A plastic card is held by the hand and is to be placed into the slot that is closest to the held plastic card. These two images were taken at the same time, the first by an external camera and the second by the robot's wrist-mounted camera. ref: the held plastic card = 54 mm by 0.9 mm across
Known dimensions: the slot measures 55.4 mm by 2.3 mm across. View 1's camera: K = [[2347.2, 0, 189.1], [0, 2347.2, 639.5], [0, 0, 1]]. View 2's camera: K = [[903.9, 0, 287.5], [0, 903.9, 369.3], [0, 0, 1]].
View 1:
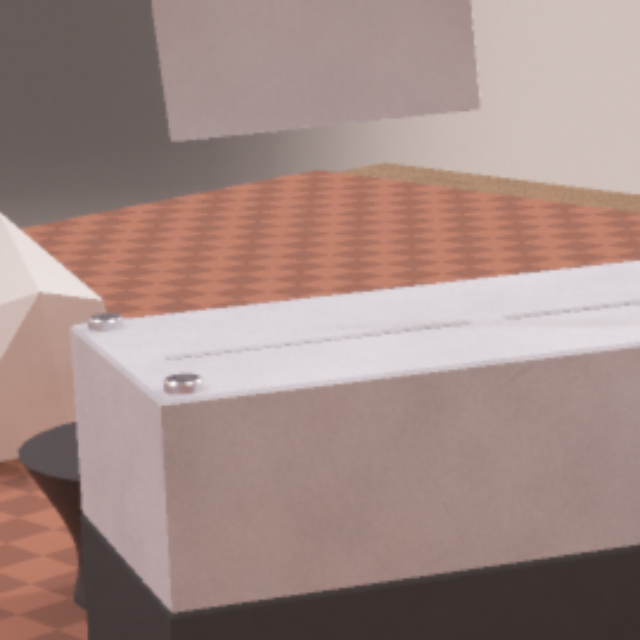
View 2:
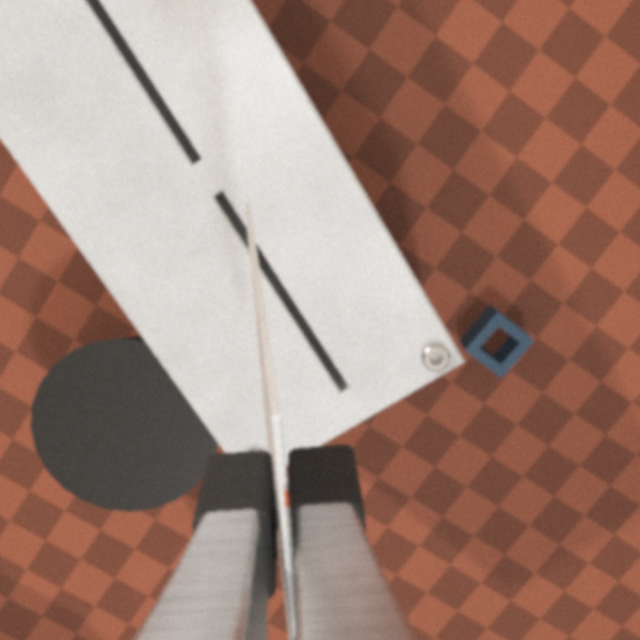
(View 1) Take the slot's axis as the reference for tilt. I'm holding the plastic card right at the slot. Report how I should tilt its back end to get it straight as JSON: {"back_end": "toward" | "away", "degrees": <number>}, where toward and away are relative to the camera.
{"back_end": "away", "degrees": 2}

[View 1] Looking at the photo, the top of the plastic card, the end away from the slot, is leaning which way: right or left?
left

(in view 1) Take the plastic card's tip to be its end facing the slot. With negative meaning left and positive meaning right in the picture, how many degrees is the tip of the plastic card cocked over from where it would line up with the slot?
5°

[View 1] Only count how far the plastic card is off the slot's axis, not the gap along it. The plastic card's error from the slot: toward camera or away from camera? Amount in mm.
Away from camera, 5 mm.

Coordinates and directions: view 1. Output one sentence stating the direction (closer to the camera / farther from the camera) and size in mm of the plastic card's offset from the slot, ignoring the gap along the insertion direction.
The plastic card is 5 mm farther from the camera.

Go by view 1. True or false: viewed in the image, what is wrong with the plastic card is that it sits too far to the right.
True
